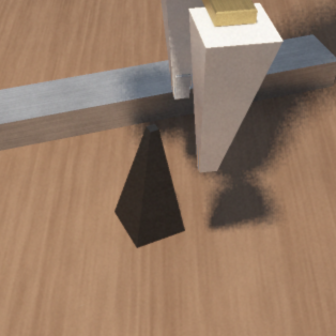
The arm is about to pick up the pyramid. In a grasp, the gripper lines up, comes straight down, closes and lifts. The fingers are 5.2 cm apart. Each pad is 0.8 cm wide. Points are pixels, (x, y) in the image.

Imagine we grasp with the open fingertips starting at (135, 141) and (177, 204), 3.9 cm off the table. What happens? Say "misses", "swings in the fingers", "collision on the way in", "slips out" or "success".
success
